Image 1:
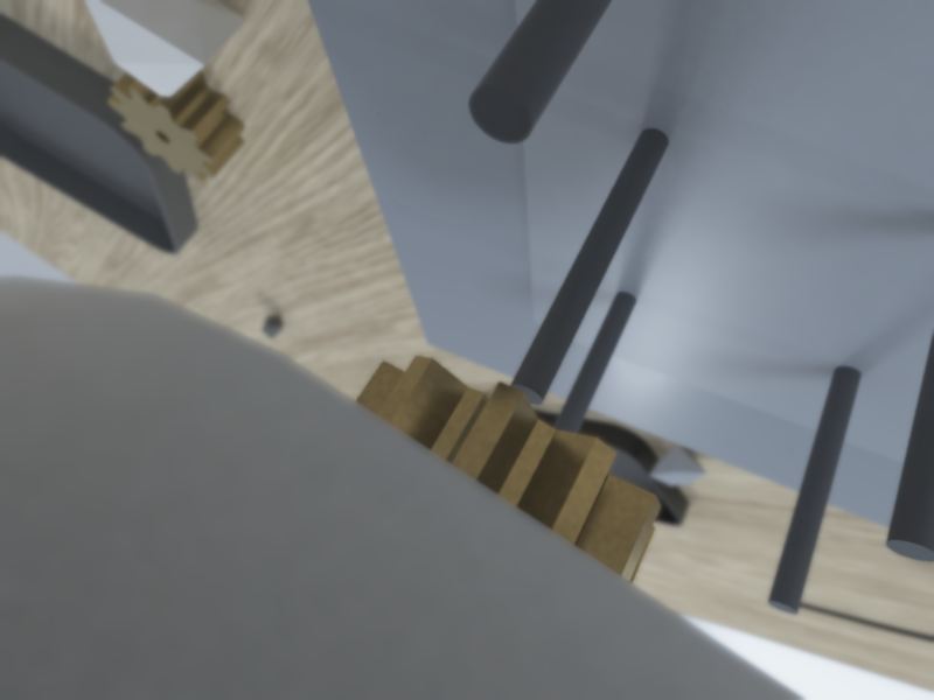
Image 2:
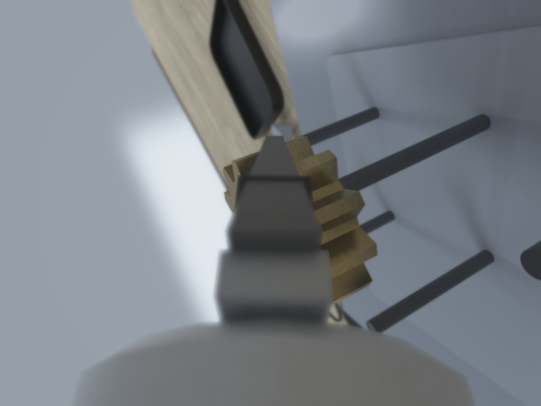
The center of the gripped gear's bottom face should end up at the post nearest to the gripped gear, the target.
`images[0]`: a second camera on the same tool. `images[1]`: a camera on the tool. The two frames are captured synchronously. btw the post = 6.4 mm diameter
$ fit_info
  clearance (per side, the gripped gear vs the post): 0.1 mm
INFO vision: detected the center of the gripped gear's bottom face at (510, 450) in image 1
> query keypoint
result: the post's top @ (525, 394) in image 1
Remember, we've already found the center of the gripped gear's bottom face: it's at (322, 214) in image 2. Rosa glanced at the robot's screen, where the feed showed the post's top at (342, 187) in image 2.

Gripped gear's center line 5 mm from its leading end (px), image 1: (495, 477)
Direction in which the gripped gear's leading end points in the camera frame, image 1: [0.49, -0.79, 0.38]
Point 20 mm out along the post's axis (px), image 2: (288, 212)
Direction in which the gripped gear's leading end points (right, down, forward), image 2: [0.88, -0.36, 0.32]
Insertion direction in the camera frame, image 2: [0.87, -0.39, 0.30]
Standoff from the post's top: 12 mm
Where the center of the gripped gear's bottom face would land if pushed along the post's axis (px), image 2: (353, 199)
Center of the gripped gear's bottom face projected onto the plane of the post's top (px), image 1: (540, 388)
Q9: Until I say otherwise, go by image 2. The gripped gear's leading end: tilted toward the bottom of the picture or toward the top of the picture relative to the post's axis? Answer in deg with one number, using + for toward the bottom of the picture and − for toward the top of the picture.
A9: 2
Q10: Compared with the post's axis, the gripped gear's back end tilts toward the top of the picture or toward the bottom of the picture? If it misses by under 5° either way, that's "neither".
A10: neither
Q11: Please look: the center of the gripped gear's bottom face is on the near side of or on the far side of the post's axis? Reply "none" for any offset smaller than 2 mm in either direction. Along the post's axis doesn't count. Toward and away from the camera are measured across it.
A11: Near side
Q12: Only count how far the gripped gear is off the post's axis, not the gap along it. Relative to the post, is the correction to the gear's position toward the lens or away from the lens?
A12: Away from the lens
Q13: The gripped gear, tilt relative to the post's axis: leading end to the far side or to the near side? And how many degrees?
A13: 1° to the far side
